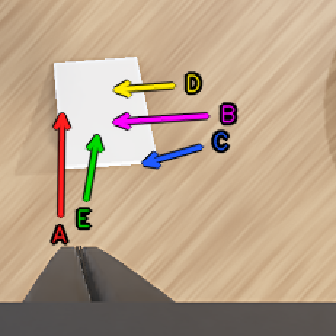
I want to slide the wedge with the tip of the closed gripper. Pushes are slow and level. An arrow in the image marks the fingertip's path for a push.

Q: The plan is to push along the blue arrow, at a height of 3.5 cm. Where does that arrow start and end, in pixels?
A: From (200, 147) to (145, 163)

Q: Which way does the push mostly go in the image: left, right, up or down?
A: left

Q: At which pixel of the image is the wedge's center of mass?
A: (101, 122)

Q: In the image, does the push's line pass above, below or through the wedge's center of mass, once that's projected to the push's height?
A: Below it

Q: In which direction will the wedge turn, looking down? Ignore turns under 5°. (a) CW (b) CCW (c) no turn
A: a
